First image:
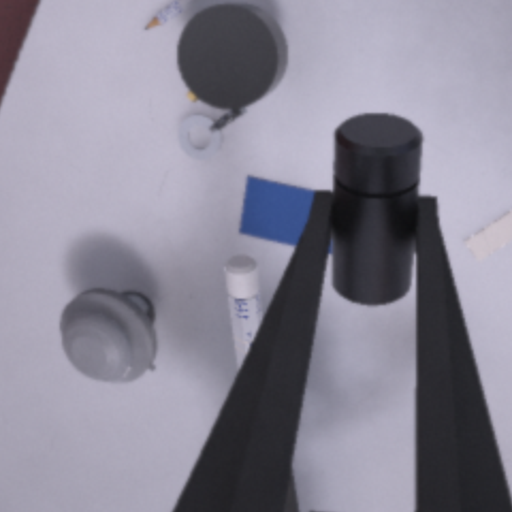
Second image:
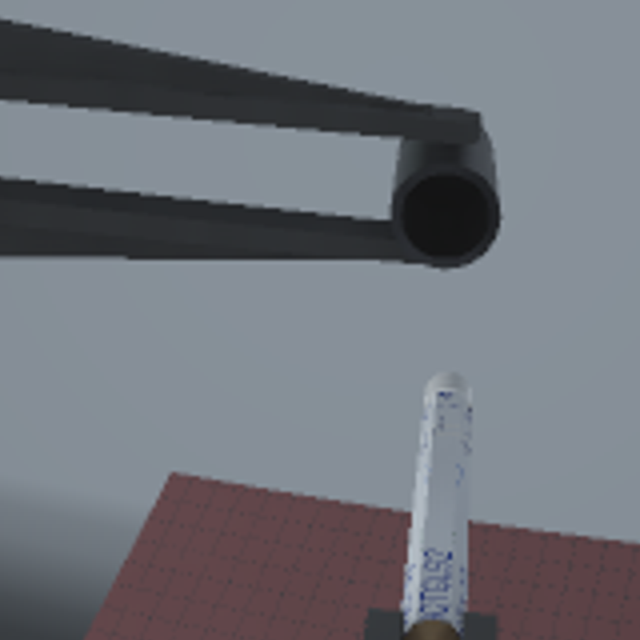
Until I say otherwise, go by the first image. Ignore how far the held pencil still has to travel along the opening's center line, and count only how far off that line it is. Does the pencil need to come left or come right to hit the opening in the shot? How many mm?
Right, 28.0 mm
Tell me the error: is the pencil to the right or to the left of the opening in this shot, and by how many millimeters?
To the left, 28.0 millimeters
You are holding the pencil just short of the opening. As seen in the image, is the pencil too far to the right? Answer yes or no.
No
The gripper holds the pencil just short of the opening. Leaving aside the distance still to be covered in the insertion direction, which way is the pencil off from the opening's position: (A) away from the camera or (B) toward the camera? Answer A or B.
A
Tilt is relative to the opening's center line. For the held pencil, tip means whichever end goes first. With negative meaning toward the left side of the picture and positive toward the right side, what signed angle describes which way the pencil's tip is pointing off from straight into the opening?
-2.6°
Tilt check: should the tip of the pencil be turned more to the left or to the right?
right
